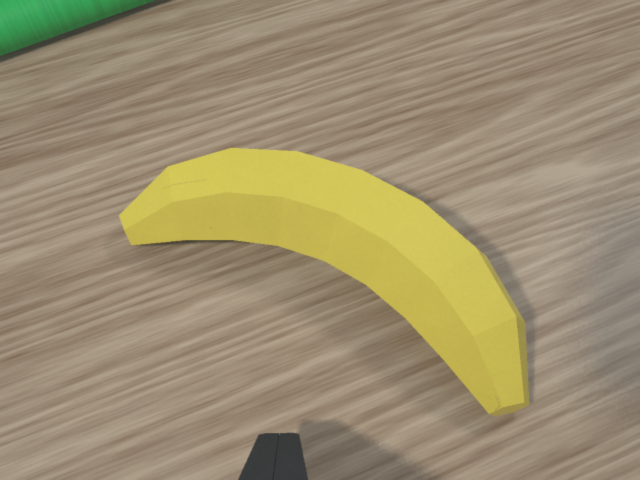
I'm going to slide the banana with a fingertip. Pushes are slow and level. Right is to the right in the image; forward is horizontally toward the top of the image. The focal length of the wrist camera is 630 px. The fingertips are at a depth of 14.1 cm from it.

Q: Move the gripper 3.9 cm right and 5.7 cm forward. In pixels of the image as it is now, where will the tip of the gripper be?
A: (432, 224)

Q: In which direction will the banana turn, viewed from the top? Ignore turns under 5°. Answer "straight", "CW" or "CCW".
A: CCW

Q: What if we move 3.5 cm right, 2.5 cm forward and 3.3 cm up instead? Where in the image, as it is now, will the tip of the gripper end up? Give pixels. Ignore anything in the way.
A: (450, 276)

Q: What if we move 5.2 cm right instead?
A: (510, 442)

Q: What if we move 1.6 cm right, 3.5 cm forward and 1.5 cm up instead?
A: (349, 273)
